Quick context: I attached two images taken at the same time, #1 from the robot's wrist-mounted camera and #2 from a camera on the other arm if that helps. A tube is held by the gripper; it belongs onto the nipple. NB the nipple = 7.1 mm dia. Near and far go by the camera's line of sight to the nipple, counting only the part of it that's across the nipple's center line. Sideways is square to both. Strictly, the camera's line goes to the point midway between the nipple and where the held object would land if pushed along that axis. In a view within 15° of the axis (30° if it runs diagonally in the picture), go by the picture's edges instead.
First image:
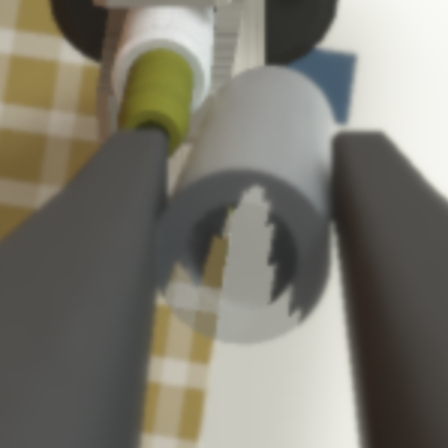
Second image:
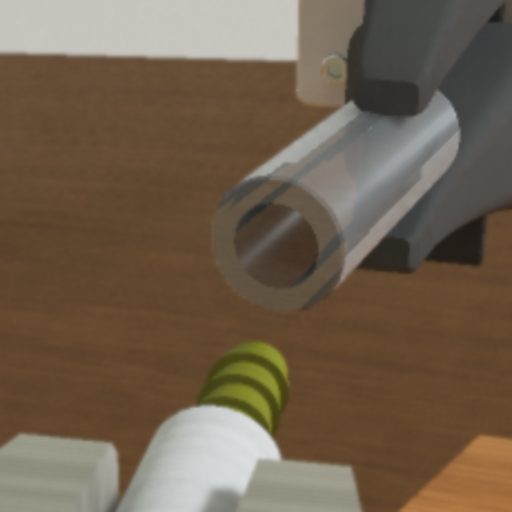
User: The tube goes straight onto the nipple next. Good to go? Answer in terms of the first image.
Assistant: No. Swing the tube's back end 4° right and 9° away from the camera, pivoting on its leading end. Move the tube 11 mm left and 2 mm away from the camera. Then push it straight on.
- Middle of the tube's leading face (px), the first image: (269, 128)
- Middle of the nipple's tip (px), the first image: (150, 137)
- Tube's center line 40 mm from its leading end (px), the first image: (242, 253)
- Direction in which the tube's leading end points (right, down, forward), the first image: [0.06, -0.08, 1.00]
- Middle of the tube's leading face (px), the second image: (276, 246)
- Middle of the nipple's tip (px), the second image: (255, 370)
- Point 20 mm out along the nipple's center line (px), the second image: (294, 279)
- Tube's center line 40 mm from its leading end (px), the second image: (403, 133)
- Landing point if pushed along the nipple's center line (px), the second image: (273, 251)
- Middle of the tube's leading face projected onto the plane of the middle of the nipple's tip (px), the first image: (269, 123)
